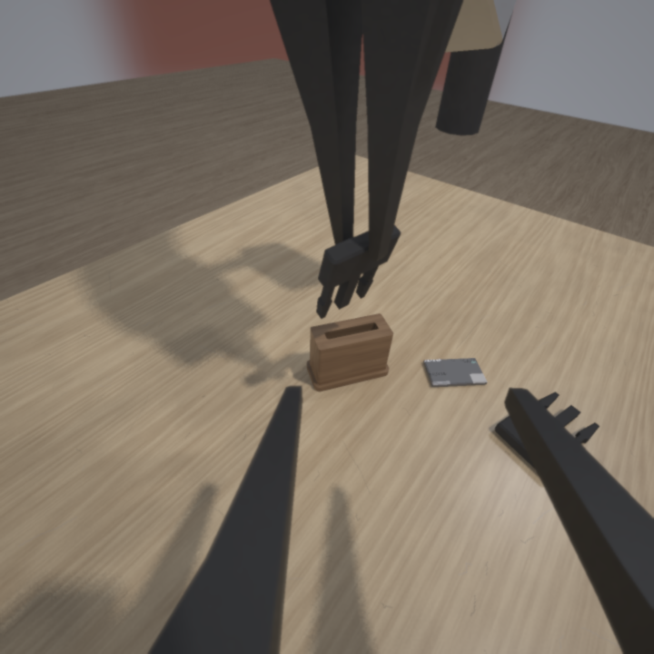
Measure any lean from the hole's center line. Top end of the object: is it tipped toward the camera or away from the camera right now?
toward

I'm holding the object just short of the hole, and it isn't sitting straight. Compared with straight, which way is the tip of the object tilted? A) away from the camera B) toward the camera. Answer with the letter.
A

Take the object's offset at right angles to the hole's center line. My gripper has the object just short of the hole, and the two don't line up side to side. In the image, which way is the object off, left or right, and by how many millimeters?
Left, 7.0 mm

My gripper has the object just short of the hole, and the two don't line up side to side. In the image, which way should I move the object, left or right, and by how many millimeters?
Right, 7.0 mm

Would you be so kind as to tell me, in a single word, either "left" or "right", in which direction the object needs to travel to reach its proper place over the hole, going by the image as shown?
right

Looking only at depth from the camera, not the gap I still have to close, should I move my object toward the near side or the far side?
Toward the far side.

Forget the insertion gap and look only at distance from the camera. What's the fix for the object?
Move it away from the camera.

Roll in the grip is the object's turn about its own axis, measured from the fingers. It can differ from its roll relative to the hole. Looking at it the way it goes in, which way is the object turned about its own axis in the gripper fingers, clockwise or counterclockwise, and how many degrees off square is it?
19° clockwise

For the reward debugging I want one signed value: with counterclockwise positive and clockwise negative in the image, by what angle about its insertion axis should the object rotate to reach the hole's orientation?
-18°

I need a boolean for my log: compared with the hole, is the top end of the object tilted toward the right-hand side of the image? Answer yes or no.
yes

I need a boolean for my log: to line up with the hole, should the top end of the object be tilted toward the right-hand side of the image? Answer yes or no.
no

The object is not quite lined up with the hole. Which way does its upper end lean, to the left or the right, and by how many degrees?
To the right, 9°
